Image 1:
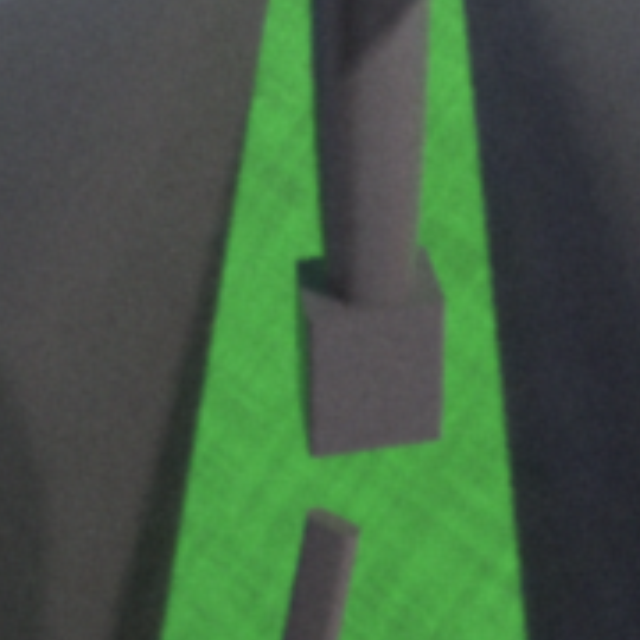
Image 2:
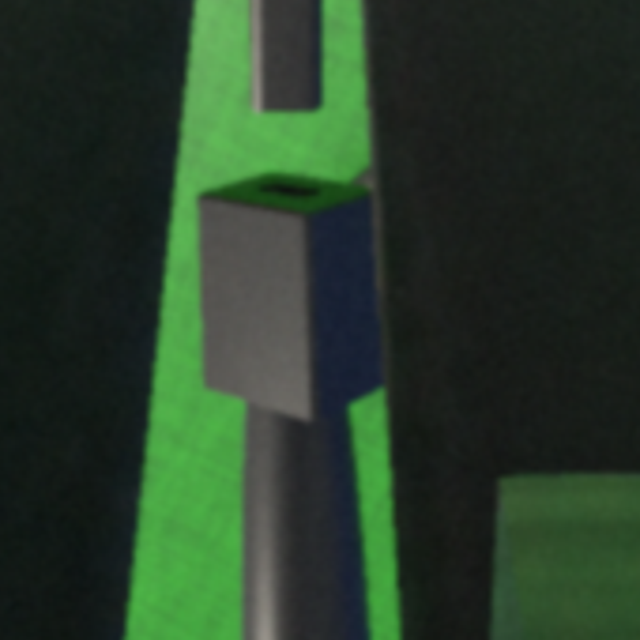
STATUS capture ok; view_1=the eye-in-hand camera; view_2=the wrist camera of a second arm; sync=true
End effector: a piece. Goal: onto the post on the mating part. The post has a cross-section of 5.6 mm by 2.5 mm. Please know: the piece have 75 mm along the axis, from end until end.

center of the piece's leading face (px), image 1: (368, 417)
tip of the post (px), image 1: (333, 521)
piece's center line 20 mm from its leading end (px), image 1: (369, 230)
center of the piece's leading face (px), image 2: (288, 190)
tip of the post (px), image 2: (286, 105)
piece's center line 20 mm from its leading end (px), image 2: (299, 453)
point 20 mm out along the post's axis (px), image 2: (288, 338)
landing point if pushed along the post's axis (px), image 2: (287, 86)
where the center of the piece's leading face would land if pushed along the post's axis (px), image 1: (350, 508)
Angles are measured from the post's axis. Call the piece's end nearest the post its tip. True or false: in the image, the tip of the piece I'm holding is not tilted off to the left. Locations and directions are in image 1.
True
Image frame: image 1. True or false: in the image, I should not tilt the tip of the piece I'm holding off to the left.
False
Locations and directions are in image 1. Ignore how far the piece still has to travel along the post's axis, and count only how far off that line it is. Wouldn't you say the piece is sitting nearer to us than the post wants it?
No
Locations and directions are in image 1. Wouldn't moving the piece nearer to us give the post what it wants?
Yes
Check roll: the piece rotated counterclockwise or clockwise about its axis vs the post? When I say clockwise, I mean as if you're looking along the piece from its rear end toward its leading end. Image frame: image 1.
counterclockwise
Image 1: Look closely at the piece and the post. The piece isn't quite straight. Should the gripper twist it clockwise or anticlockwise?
clockwise
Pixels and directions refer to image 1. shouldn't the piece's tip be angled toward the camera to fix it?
yes
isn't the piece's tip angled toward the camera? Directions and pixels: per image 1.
no
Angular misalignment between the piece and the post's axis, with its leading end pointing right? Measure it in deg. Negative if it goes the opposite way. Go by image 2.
-2
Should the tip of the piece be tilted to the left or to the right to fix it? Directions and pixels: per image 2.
The tip should be tilted to the right.
